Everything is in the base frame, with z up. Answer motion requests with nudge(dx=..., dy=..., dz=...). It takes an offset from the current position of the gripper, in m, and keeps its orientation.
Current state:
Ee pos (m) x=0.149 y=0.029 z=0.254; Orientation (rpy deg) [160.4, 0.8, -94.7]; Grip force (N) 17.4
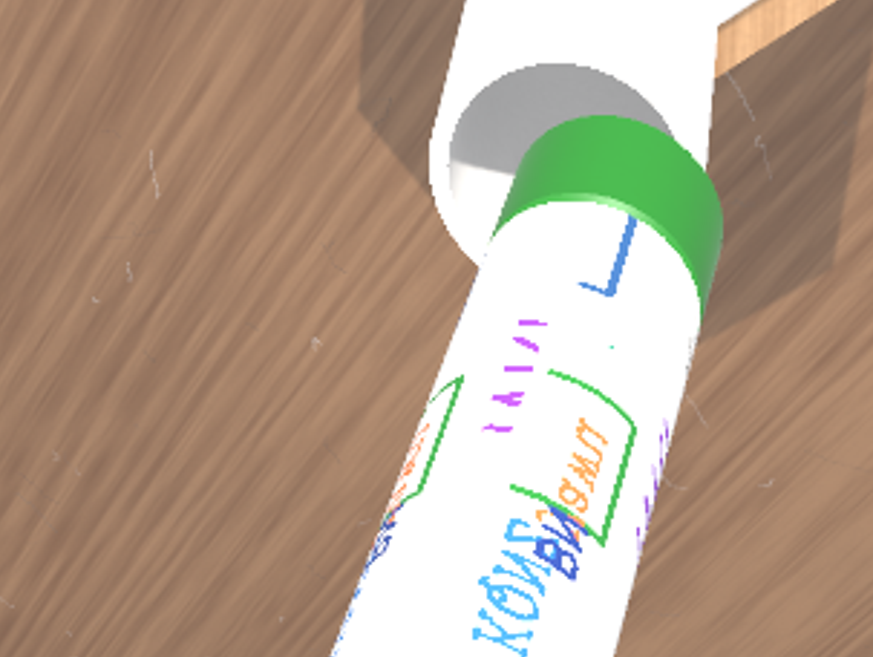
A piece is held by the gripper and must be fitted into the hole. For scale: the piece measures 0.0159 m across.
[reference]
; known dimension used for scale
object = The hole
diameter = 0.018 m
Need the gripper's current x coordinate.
0.149
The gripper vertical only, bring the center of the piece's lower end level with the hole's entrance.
nudge(dx=0.000, dy=0.000, dz=-0.004)
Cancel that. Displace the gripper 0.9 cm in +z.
nudge(dx=0.000, dy=0.000, dz=0.009)
